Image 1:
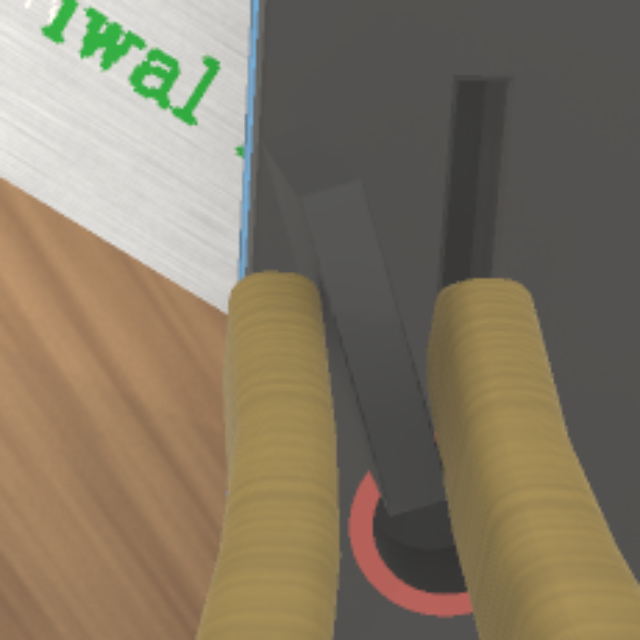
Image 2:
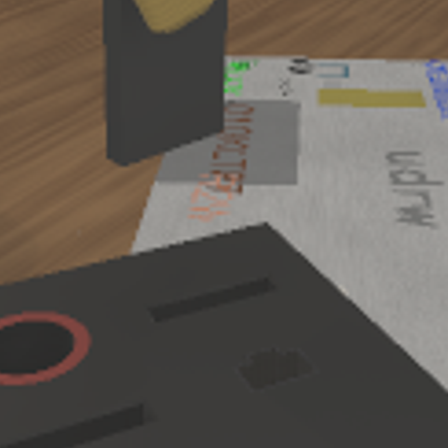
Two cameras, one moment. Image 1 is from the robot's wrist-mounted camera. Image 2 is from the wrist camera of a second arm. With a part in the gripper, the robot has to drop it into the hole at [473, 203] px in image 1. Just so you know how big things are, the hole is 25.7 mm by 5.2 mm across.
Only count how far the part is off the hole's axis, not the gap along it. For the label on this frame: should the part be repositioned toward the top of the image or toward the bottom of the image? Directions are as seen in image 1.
Top
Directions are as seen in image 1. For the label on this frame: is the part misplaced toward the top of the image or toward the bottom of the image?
Bottom
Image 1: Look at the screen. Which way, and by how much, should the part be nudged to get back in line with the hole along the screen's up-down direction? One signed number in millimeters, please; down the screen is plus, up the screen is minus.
-1 mm
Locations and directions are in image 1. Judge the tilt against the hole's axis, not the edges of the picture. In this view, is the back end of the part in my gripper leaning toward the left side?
No
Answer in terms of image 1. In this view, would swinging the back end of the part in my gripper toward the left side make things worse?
No
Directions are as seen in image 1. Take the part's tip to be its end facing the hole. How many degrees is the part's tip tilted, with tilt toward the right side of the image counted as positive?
-2.3°
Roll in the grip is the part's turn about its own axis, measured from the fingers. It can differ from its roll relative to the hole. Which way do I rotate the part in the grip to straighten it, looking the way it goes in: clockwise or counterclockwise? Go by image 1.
clockwise
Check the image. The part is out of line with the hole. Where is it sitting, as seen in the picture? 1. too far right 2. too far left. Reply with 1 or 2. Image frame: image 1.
2
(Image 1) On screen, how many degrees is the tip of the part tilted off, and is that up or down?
2.1°, down
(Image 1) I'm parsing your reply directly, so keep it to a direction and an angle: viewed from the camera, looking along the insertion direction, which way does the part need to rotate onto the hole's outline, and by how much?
clockwise 19.0°
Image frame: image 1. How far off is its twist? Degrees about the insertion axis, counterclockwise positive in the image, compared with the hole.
+19.0
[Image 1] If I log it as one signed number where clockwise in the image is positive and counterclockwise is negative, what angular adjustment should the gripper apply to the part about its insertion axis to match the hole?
19.0°
